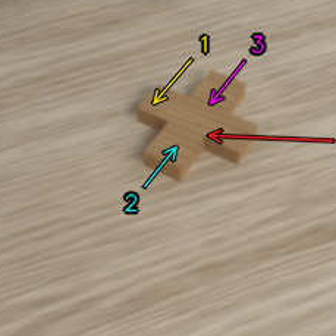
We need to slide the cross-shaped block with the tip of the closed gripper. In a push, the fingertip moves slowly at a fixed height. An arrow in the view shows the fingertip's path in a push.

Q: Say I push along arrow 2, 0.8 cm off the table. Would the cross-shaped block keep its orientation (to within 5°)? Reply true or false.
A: true

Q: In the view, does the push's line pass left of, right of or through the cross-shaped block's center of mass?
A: Through it

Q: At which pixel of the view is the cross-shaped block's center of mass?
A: (196, 123)

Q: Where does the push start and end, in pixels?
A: From (144, 187) to (176, 147)
